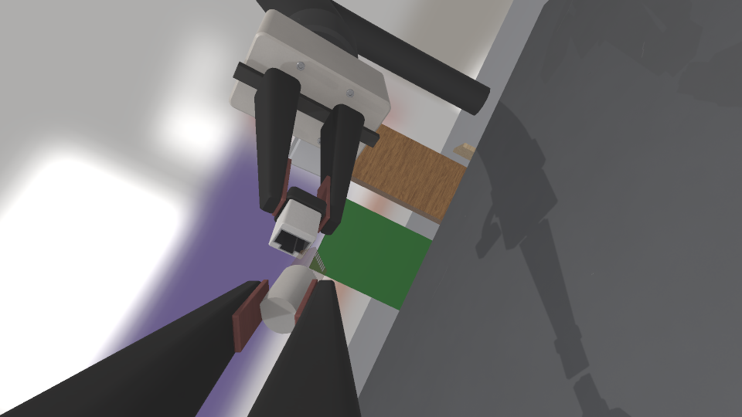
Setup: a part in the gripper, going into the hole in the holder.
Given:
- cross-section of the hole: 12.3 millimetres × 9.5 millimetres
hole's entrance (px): (292, 242)
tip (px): (314, 260)
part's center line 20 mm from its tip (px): (296, 289)
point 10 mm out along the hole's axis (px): (287, 259)
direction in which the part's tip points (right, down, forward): [0.20, -0.39, 0.90]
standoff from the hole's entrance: 4 mm
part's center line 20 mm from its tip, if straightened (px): (306, 299)
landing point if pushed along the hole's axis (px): (315, 253)
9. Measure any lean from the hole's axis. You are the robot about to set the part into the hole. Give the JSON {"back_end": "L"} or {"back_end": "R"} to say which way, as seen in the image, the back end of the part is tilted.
{"back_end": "L"}
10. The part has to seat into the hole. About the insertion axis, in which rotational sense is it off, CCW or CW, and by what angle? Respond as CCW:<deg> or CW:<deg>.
CW:35
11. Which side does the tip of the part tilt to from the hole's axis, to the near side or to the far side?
far side
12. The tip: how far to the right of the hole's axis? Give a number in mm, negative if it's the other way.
10
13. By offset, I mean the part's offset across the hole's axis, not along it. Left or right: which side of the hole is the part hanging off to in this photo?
right
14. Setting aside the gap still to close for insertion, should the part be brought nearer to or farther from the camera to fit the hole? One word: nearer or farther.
nearer
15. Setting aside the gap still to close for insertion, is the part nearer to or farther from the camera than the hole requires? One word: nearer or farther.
farther
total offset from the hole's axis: 11 mm
